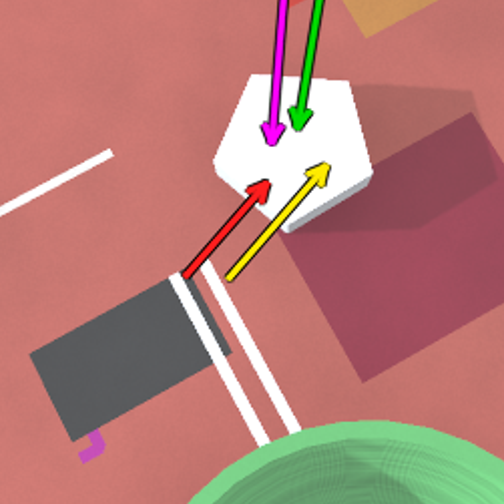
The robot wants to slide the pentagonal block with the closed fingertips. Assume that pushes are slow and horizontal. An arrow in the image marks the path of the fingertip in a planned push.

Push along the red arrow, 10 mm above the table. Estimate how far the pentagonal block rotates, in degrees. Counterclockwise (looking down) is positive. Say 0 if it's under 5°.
0
